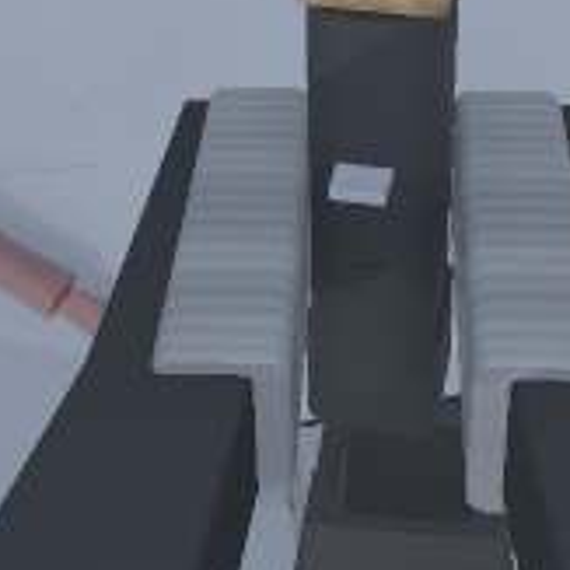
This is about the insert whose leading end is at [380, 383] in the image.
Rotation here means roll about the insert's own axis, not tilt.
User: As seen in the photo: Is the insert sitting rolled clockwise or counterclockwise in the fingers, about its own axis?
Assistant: clockwise

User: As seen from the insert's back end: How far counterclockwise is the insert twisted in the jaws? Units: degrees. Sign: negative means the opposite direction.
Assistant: -10
